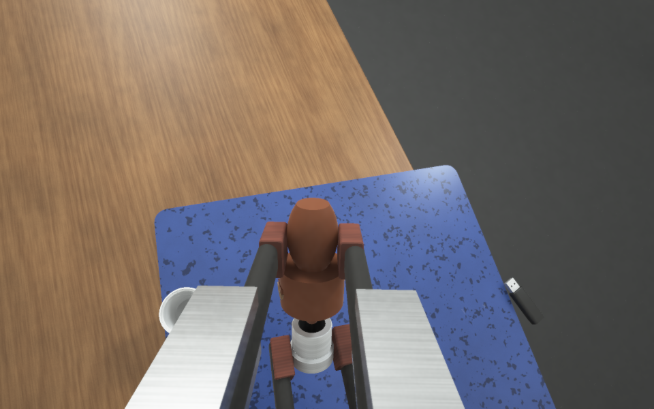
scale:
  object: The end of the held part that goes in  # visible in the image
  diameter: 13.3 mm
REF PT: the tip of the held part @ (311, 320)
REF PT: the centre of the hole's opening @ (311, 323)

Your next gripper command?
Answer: It's lined up and straight, so guide it straight in.
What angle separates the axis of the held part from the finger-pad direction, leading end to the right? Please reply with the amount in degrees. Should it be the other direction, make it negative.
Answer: 0
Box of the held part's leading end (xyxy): [306, 316, 317, 323]
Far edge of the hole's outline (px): (312, 314)
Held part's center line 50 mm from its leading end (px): (312, 236)
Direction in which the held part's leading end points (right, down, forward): [-0.02, 0.93, 0.37]
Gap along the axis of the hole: 2.0 mm
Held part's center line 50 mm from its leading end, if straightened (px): (312, 236)
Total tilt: 0°
